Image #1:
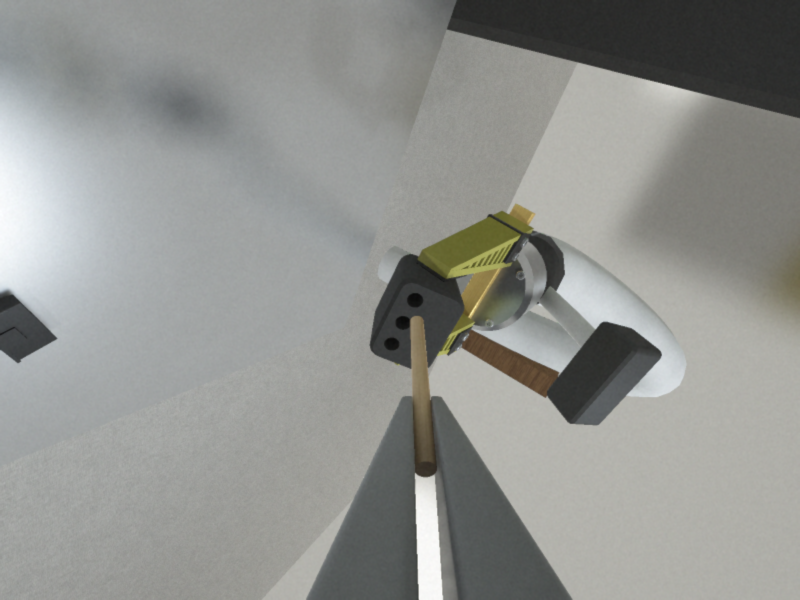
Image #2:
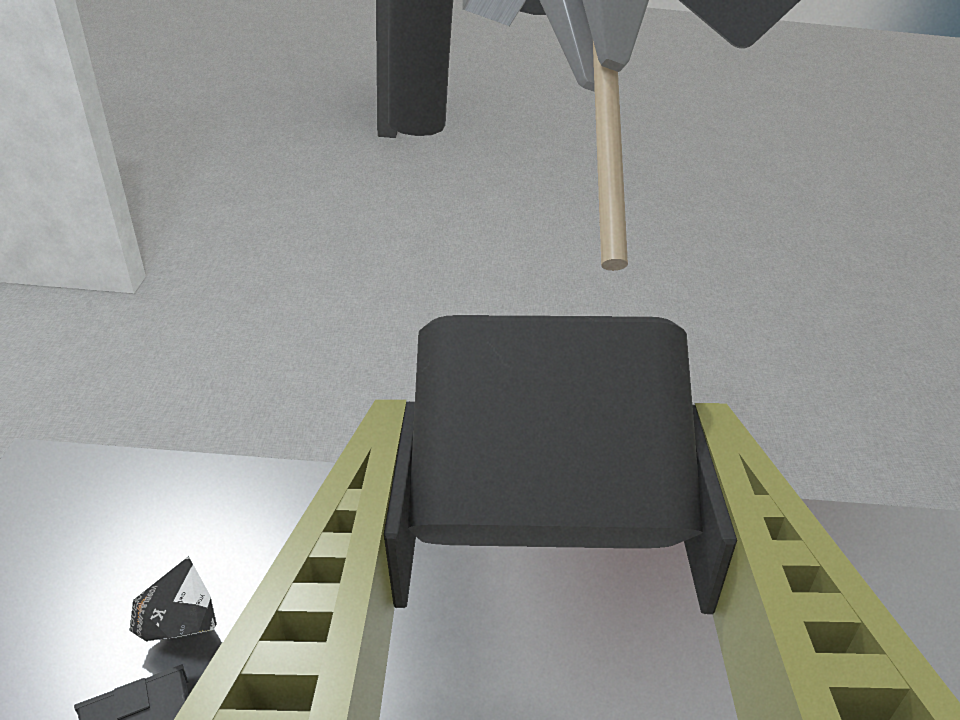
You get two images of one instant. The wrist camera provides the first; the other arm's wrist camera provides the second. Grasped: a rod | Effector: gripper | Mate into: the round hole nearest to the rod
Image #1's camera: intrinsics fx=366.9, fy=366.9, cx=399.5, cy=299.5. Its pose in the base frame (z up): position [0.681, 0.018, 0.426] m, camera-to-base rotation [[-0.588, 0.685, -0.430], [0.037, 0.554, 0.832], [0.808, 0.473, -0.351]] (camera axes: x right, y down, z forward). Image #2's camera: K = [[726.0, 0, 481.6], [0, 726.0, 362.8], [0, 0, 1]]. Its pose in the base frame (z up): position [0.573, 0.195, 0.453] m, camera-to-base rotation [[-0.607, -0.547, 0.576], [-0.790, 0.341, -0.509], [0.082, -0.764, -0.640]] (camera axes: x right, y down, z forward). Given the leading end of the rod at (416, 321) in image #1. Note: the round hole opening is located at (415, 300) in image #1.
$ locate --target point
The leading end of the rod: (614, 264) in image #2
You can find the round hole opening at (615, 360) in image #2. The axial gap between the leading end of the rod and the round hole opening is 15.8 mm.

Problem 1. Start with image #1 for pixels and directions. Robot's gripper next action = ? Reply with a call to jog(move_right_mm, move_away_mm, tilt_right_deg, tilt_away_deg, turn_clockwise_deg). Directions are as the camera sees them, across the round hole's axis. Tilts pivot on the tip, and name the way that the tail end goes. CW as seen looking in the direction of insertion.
jog(-0.2, 0.4, 0, 0, 0)
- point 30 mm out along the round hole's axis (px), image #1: (417, 348)
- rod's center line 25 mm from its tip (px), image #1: (419, 371)
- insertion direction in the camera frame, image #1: [0.01, -0.44, 0.90]
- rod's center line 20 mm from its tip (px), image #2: (609, 155)
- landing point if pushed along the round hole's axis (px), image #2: (618, 360)
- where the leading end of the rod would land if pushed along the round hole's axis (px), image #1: (415, 299)
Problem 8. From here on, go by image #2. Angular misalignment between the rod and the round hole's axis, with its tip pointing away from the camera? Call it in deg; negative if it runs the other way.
0
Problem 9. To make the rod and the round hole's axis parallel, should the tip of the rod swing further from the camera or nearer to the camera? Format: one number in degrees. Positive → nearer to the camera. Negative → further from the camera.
0
